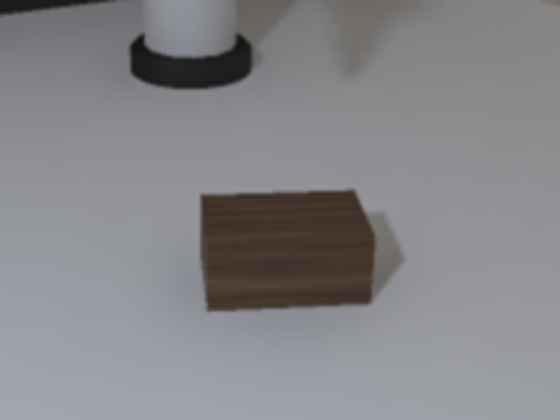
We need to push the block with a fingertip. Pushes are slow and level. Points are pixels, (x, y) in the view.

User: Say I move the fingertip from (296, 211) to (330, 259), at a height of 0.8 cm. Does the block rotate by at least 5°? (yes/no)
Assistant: yes
